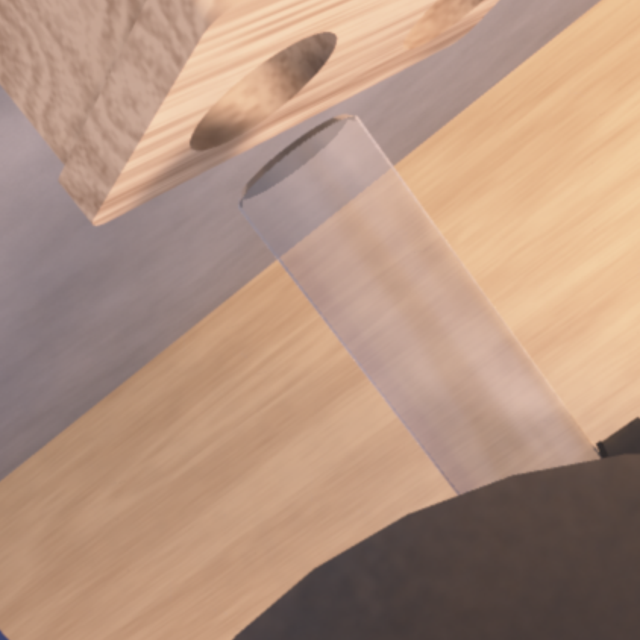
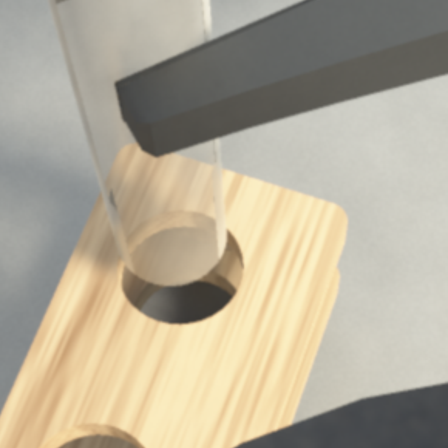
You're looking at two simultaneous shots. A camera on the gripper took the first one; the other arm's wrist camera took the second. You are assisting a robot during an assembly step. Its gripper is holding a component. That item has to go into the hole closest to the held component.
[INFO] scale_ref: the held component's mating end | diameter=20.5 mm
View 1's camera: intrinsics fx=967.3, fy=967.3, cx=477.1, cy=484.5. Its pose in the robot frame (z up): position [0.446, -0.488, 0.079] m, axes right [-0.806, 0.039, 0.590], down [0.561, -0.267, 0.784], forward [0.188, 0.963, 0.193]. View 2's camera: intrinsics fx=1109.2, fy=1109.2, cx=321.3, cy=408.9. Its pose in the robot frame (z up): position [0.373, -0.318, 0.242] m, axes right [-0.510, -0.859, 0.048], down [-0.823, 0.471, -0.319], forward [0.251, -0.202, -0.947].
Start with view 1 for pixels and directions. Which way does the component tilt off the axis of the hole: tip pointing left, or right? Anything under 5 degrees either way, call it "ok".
ok
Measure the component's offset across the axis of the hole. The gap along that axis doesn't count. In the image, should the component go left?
No
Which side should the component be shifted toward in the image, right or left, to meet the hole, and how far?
Right, 1.9 mm
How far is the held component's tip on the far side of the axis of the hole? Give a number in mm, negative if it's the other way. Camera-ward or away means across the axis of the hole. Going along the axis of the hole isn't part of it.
0.4
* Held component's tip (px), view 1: (294, 157)
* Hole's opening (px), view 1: (264, 93)
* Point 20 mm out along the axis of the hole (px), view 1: (356, 218)
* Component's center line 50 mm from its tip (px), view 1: (509, 447)
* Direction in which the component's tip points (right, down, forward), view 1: [-0.59, -0.78, -0.19]
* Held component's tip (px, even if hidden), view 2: (171, 237)
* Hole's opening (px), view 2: (180, 266)
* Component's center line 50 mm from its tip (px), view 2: (143, 77)
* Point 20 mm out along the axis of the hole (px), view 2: (172, 216)
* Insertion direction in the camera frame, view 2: [-0.05, 0.32, 0.95]
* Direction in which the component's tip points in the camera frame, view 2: [-0.05, 0.32, 0.95]
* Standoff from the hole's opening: 8.7 mm
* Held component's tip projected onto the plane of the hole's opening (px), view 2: (175, 258)
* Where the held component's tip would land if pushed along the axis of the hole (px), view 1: (253, 102)
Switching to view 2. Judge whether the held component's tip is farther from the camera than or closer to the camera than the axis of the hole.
Farther
